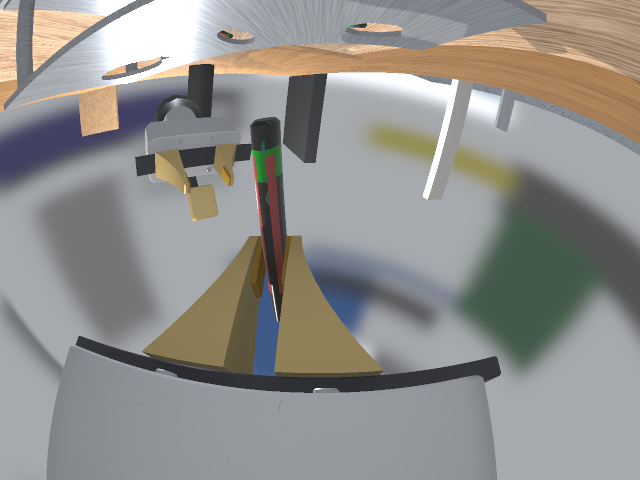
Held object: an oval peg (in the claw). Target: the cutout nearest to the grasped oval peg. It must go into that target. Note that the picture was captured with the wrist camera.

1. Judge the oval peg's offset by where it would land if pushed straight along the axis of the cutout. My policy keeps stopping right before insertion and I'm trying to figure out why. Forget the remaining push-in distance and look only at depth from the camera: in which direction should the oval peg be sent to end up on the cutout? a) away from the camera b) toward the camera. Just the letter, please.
b
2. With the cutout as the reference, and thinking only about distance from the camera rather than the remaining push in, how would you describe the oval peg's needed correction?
Closer to the camera
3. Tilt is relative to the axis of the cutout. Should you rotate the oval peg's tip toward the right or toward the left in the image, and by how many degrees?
Toward the left, 2°
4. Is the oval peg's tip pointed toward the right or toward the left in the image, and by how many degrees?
Toward the right, 2°
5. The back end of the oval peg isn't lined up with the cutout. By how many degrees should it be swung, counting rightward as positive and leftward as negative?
+2°
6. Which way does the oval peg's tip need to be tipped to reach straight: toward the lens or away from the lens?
Toward the lens, by 2°.
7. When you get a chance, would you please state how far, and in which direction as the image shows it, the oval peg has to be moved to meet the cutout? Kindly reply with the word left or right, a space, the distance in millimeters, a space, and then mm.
left 6.2 mm
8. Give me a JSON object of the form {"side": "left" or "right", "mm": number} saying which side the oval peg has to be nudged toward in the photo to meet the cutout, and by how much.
{"side": "left", "mm": 6.2}
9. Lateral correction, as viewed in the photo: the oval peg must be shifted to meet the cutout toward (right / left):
Left
